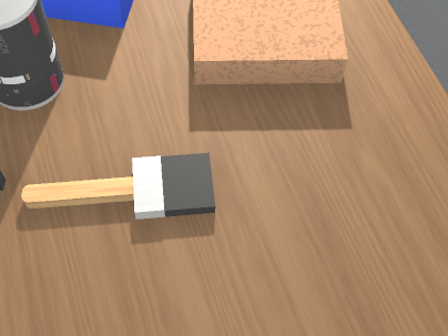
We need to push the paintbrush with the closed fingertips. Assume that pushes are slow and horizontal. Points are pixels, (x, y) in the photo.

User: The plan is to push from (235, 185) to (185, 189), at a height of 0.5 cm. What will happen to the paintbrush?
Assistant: It slides along with almost no turn.
